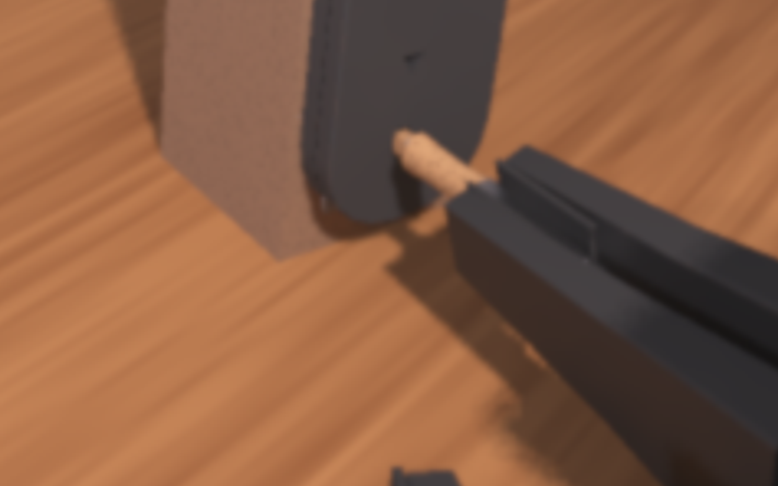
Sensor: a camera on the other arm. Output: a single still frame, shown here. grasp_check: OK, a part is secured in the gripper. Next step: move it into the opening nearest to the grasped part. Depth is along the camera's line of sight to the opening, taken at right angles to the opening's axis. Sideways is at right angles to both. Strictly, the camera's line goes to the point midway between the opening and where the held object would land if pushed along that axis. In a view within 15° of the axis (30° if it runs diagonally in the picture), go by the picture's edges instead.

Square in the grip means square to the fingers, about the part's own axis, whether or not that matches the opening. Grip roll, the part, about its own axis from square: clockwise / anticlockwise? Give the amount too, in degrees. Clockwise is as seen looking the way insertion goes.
Unclear from this view: somewhere between 45.0 degrees clockwise and 13.0 degrees anticlockwise. A closer look or another angle would help.
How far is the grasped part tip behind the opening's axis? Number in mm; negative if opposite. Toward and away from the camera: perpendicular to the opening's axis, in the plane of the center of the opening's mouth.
-0.9
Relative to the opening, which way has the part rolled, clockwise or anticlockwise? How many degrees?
Hard to tell from this view: probably between 21.0 degrees clockwise and 37.0 degrees anticlockwise. I'd look again from closer, or from another side.
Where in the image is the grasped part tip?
(399, 140)
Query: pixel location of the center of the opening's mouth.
(403, 138)
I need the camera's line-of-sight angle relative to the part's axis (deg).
50.5
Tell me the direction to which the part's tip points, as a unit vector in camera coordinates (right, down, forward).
[-0.49, -0.42, 0.76]
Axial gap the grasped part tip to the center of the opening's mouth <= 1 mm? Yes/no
yes
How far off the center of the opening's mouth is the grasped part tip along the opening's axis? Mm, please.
0.2 mm
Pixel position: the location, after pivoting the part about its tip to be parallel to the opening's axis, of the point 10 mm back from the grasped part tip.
(434, 165)
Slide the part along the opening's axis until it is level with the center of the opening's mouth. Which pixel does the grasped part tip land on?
(398, 139)
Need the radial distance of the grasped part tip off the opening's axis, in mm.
1.1
